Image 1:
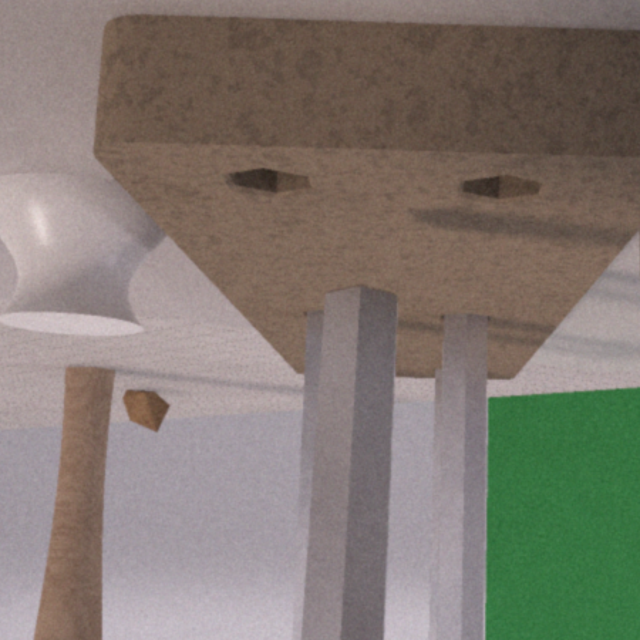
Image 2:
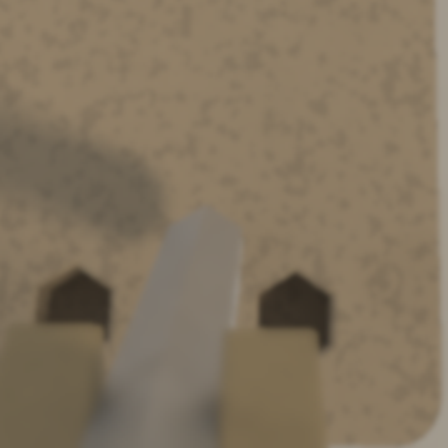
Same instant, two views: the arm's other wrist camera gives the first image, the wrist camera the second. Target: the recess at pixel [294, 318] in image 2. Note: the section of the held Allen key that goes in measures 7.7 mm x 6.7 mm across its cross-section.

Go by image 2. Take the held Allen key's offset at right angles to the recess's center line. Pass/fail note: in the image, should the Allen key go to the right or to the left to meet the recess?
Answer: To the right

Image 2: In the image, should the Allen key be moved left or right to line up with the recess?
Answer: Right

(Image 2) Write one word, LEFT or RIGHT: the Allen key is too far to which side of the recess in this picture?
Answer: LEFT

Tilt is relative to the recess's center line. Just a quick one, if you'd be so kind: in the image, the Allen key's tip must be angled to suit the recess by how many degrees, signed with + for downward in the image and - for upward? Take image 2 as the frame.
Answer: +12°

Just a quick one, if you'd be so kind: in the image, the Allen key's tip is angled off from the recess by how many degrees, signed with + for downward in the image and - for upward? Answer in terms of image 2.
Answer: -12°

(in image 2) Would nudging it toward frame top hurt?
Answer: Yes

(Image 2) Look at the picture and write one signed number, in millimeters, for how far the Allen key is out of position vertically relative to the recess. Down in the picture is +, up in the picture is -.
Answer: -5.7 mm

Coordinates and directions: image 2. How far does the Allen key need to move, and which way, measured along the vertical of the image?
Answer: 5.7 mm toward the bottom
